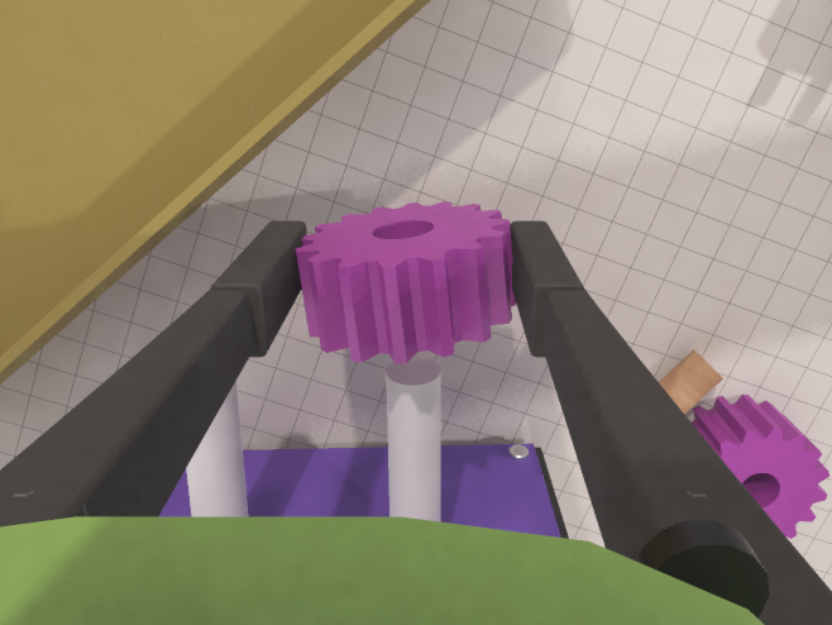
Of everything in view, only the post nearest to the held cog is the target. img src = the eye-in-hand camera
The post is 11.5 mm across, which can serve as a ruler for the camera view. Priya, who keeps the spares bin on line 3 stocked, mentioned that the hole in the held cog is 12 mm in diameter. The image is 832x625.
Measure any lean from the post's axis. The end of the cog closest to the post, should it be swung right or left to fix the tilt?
It should be swung left.
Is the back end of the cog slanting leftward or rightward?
It slants leftward.
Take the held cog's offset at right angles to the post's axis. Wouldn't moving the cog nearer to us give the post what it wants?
No
